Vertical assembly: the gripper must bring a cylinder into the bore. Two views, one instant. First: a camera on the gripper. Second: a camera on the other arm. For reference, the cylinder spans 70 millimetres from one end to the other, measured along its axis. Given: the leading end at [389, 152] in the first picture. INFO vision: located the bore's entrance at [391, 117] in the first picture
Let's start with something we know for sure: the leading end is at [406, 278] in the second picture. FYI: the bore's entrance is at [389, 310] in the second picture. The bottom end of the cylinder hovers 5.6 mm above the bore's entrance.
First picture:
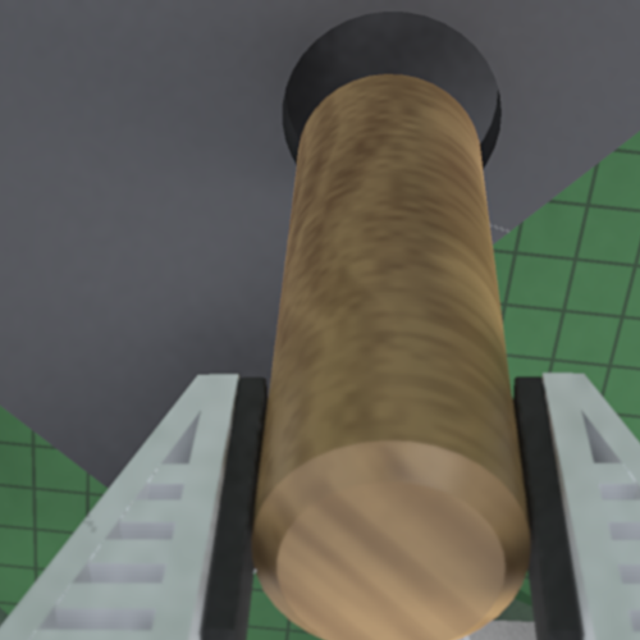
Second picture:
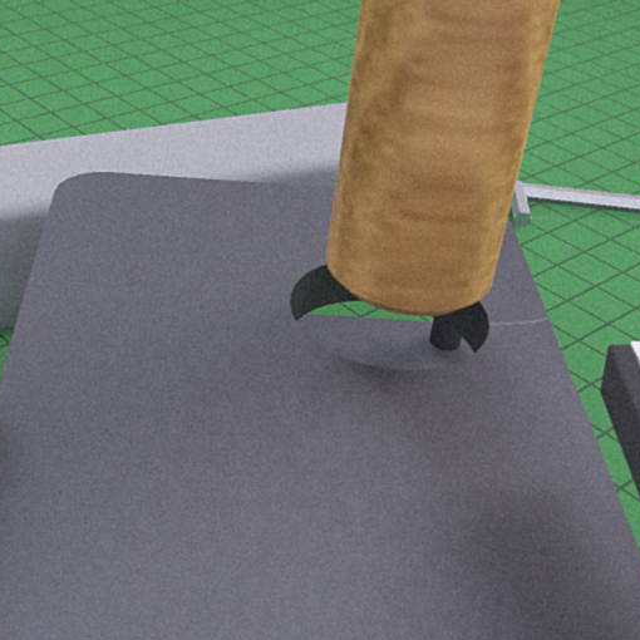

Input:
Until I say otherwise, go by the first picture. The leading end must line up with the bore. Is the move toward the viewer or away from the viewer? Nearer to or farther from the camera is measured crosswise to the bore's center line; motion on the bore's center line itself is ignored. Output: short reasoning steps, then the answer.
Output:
The first picture: leading end at [389, 152], bore at [391, 117]
The second picture: leading end at [406, 278], bore at [389, 310]
Let g be the gap along the axis, d the offset away from the first picture's camera, and s the offset to the right in the first picture
s ≈ -0.3 mm
In the first picture it looks 3.9 mm out along the axis: 0.4 g + 0.92 d = 3.9
In the second picture it looks 4.1 mm out along the axis: 0.84 g - 0.27 d + 0.46 s = 4.1
Solving: g = 5.6 mm, d = 1.8 mm
=> toward
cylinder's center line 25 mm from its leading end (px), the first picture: [389, 261]
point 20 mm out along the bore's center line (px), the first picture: [392, 196]
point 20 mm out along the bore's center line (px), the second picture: [415, 167]
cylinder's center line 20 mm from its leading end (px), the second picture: [434, 129]
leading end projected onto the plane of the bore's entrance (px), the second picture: [399, 316]
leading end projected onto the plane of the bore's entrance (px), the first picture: [389, 132]

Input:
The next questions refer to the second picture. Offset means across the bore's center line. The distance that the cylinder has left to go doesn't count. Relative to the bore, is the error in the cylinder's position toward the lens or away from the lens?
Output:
Toward the lens

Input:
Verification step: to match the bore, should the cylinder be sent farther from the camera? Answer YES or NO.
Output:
YES
